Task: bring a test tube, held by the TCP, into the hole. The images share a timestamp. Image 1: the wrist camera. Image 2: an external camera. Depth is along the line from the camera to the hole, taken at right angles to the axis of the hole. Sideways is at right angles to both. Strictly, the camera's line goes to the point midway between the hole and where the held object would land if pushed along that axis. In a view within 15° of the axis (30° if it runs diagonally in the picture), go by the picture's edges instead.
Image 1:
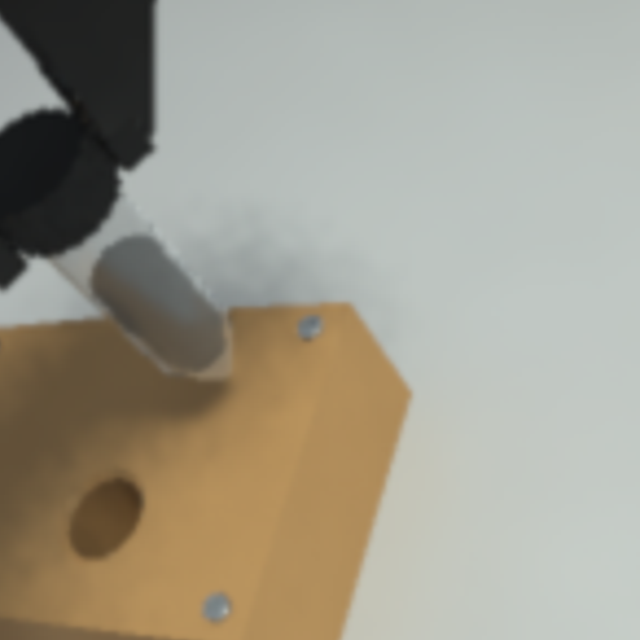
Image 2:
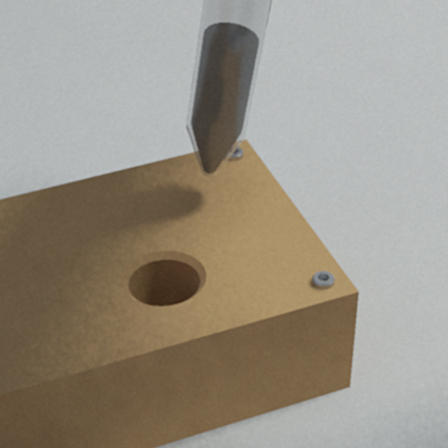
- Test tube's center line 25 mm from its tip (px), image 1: [154, 298]
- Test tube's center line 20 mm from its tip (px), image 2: [221, 96]

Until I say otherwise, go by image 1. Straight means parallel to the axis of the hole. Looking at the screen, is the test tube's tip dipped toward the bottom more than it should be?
No

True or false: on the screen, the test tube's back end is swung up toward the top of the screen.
False
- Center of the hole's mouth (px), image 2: [163, 277]

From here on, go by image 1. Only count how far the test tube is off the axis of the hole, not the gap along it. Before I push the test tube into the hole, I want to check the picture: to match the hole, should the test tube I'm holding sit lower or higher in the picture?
lower

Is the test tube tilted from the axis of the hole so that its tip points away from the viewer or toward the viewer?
Away

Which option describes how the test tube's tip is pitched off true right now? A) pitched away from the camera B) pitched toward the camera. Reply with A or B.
A
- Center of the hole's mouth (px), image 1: [100, 514]
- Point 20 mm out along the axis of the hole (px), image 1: [28, 459]
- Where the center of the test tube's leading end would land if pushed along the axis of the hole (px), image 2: [209, 192]
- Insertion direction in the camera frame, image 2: [0.04, 0.68, 0.73]
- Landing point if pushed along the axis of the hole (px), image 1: [238, 388]
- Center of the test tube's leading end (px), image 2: [208, 172]
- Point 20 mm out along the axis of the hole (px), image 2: [156, 199]
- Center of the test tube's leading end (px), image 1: [222, 370]

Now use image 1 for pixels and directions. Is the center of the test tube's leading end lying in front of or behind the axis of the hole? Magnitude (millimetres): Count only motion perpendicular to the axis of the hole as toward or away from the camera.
4 mm in front

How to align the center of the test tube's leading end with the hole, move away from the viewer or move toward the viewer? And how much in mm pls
4 mm away
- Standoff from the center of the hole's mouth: 5 mm
